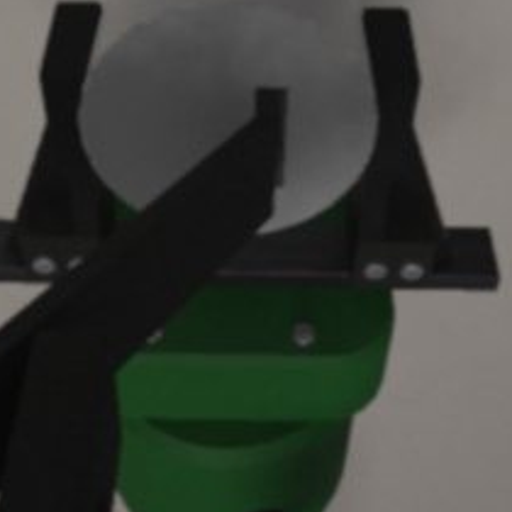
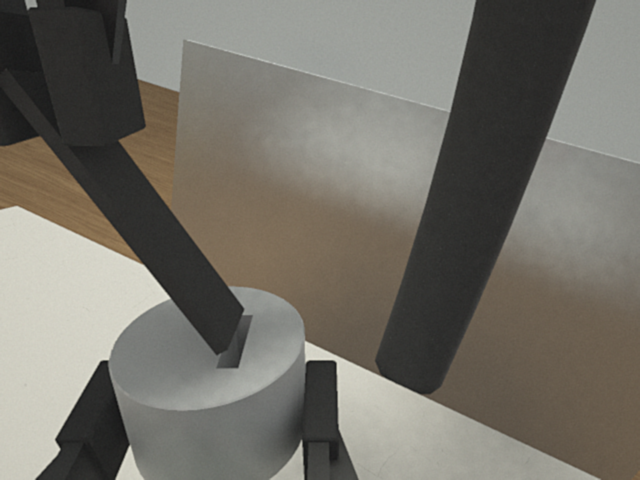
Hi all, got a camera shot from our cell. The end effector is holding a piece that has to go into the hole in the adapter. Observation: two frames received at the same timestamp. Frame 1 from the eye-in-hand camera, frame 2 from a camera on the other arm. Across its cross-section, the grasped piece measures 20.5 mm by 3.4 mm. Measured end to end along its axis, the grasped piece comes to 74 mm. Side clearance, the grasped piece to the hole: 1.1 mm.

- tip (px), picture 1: (268, 163)
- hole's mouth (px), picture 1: (269, 138)
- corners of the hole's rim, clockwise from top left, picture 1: (255, 86), (288, 87), (283, 187), (252, 187)
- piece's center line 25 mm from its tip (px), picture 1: (185, 239)
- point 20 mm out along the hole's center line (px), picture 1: (271, 219)
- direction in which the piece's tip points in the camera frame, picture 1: [0.52, -0.35, 0.78]
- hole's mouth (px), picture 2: (236, 339)
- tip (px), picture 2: (232, 330)
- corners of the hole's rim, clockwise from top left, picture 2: (234, 315), (253, 315), (238, 368), (215, 368)
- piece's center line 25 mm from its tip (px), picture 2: (174, 255)
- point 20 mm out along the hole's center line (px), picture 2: (229, 276)
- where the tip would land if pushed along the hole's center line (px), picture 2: (233, 343)
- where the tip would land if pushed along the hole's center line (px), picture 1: (267, 147)
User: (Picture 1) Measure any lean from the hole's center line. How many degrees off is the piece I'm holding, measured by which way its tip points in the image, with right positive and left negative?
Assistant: 31°
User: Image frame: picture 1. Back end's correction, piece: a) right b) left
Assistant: a
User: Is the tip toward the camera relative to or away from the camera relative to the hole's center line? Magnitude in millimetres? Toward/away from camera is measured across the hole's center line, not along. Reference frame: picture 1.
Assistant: away, 2 mm
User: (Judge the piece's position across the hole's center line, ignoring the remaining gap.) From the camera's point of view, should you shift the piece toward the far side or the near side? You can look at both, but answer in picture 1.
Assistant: The near side
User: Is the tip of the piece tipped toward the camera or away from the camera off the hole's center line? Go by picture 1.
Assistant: away
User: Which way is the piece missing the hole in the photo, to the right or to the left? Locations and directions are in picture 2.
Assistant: It's missing it to the left.
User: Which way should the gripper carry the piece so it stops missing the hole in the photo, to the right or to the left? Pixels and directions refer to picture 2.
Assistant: It should carry it to the right.
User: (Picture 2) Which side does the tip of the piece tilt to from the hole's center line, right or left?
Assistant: right
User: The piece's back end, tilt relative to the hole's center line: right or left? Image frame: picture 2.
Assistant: left
